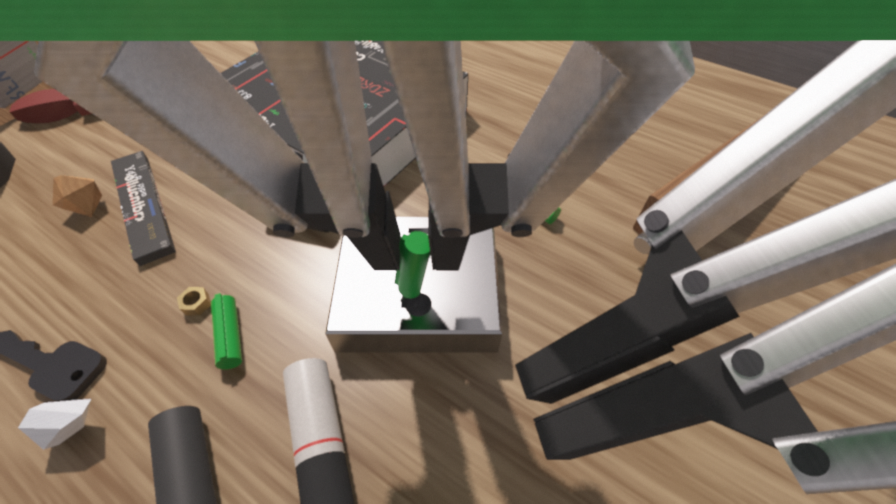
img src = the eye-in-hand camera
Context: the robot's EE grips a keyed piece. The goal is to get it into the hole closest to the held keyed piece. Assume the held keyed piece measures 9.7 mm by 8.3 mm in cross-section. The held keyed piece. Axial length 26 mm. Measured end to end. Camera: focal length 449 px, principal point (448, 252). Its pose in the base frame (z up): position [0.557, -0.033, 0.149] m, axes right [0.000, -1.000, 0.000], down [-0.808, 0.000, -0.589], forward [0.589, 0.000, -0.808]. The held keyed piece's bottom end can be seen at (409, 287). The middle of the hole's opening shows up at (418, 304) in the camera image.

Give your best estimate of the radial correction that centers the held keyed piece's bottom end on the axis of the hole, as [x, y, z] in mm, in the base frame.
[-4.0, -2.9, 0.0]
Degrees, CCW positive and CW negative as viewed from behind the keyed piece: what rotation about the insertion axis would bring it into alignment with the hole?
21°
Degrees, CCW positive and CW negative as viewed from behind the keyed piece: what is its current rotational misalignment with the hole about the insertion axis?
-21°
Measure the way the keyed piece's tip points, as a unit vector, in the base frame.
[0.01, 0.17, -0.98]
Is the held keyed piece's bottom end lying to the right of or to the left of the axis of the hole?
Left
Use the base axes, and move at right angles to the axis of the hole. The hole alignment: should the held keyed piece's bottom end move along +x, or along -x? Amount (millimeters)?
4 mm -x
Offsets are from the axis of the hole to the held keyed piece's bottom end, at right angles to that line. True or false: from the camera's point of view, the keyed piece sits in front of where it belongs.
False
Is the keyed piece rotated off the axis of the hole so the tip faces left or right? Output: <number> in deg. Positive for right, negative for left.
-10
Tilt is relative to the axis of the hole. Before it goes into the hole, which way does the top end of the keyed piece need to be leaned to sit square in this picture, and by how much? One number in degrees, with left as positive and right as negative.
10°
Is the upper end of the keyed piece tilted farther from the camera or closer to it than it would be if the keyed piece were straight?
closer
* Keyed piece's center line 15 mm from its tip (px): (414, 263)
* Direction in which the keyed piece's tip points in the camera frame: [-0.17, 0.57, 0.80]
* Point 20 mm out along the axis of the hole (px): (414, 271)
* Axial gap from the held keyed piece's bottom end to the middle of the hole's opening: 4 mm
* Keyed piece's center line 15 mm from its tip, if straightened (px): (406, 262)
